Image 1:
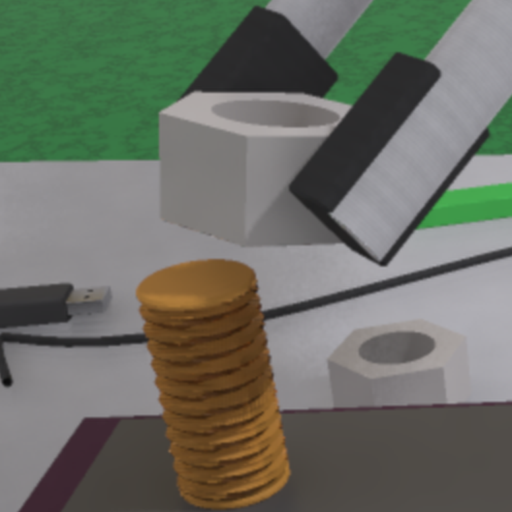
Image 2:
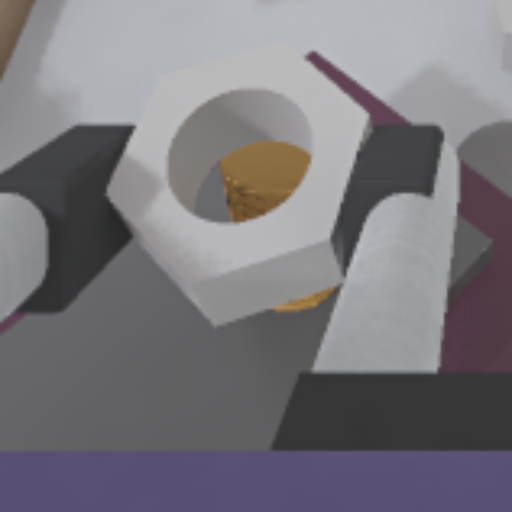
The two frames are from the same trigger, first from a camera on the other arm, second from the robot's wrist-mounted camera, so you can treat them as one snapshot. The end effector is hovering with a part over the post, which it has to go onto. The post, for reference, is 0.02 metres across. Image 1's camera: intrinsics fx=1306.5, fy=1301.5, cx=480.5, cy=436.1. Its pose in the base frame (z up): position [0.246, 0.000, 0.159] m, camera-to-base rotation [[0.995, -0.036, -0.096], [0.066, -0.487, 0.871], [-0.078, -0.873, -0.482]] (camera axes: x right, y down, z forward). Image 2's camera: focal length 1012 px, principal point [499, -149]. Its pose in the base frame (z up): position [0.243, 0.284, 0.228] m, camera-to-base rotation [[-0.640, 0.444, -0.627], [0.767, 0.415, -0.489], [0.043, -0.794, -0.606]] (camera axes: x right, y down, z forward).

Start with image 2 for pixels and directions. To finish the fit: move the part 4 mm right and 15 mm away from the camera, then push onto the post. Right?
No. Tilt the part's top 5 deg right and 9 deg away from the camera, pivoting on its leading end. Then make that move, and guide it straight on.
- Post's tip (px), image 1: [195, 279]
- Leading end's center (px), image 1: [273, 216]
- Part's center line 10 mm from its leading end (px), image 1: [274, 156]
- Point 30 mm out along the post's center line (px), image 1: [158, 93]
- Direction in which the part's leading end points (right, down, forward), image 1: [-0.09, 0.90, 0.42]
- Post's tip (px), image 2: [277, 142]
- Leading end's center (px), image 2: [261, 202]
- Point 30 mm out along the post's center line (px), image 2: [260, 19]
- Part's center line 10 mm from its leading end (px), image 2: [249, 174]
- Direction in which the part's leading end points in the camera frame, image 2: [0.00, 0.67, 0.74]
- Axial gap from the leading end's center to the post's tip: 6 mm
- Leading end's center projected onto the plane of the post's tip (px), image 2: [265, 225]
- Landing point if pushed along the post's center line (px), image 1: [278, 252]
